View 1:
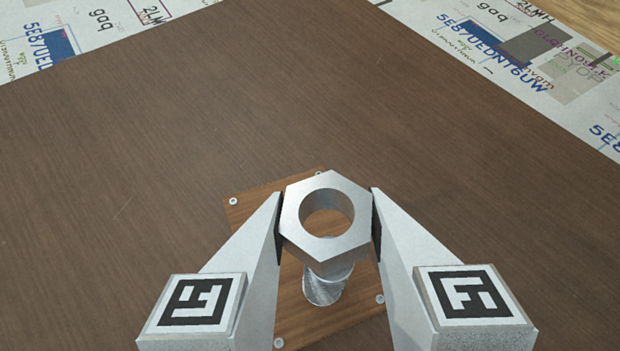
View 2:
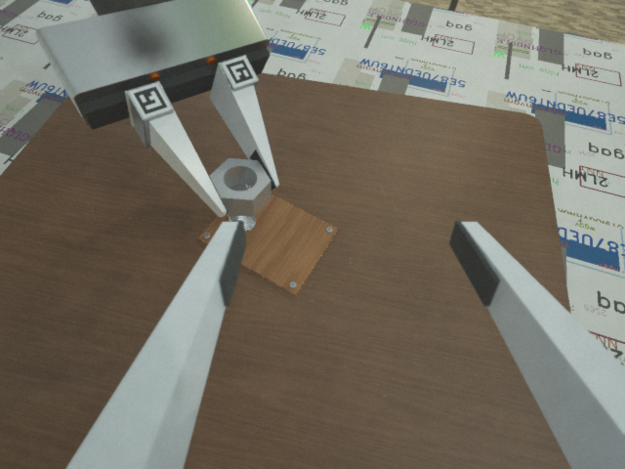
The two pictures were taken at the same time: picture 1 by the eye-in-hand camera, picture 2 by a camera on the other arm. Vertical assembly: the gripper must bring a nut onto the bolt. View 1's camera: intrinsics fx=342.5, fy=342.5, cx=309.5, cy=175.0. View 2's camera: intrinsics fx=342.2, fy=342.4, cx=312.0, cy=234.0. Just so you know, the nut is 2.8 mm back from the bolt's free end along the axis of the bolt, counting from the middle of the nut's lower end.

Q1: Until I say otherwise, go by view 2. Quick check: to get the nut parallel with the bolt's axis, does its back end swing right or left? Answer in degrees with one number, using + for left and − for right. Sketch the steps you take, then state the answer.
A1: Leading end at (242, 195)
10 mm back along its center line: (241, 185)
If it were straight, that would be at (239, 186)
The difference has a component of 1.8 px right
At about 1.62 px/mm, that's 1.8 / 1.62 = 1.1 mm
Its back end leans asin(1.1 / 10) = 6° that way, so its leading end points left
So: 6
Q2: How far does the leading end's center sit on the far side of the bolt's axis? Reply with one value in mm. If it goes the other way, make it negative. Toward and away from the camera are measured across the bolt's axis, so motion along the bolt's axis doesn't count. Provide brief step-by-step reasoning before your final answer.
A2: View 2: leading end at (242, 195), bolt at (233, 189)
View 1: leading end at (327, 231), bolt at (330, 257)
Let g be the gap along the axis, d the offset away from view 2's camera, and s the offset to the right in view 2
s ≈ 4.3 mm
In view 2 it looks -5.3 mm out along the axis: 0.62 g + 0.79 d - 0.01 s = -5.3
In view 1 it looks 9.2 mm out along the axis: 0.35 g - 0.94 d - 0.01 s = 9.2
Solving: g = 2.7 mm, d = -8.8 mm
So: -8.8
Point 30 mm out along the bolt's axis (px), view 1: (340, 225)
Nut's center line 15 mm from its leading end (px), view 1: (326, 214)
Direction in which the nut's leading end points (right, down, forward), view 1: [0.06, 0.55, 0.84]
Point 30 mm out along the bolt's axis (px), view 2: (223, 159)
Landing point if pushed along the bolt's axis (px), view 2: (242, 198)
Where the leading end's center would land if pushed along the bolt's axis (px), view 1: (326, 234)
